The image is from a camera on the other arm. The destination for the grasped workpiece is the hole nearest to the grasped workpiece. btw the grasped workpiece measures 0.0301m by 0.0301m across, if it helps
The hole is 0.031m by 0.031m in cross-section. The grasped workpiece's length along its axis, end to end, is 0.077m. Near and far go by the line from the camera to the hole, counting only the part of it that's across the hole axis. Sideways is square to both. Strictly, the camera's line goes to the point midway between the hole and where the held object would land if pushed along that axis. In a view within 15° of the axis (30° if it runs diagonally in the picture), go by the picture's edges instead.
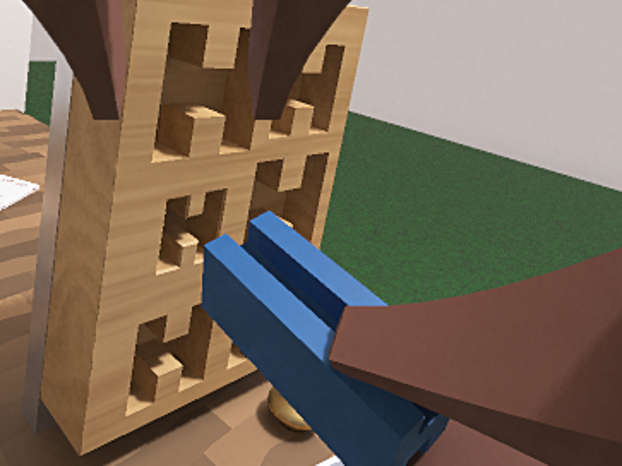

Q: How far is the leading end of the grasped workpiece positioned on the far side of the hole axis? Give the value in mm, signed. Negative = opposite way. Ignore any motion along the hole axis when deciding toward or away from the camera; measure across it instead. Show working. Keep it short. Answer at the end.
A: Tip at (235, 258), hole at (192, 230)
Gap along the axis ≈ 32.5 mm
Pushed straight in, it lands at (180, 221)
Its miss has a component of 15.7 px towards the camera
Scale that way ≈ 1.64 px/mm
Offset = 15.7 / 1.64 = 9.6 mm
Answer: -9.6
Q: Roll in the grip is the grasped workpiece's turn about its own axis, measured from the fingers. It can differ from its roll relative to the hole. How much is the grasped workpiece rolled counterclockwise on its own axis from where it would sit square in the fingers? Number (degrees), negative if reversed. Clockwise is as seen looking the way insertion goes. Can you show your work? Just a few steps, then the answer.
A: Across its tip, its midline runs from (202, 277) to (265, 240)
Square in the fingers, that would run from (203, 285) to (265, 232)
So it's rolled about 18° clockwise
Answer: -18
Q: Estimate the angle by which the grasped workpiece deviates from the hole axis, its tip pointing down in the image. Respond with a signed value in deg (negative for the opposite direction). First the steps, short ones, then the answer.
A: Tip at (235, 258)
50 mm back along its center line: (343, 360)
If it were straight, that would be at (352, 336)
The difference has a component of 25.1 px down in the image
At about 3.45 px/mm, that's 25.1 / 3.45 = 7.3 mm
Its tail end leans asin(7.3 / 50) = 8° that way, so its tip points up in the image
Answer: -8
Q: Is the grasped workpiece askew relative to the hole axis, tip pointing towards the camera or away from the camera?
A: Towards
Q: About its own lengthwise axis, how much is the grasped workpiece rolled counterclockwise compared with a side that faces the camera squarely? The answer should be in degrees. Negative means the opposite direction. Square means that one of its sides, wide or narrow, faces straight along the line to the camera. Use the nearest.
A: -34
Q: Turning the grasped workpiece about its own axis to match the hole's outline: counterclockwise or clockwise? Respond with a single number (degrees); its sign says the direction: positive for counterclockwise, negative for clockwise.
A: -17
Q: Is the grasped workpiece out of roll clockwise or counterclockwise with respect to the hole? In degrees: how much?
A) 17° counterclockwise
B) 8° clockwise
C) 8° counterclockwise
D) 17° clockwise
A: A
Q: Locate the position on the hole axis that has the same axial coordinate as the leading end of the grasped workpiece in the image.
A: (248, 267)
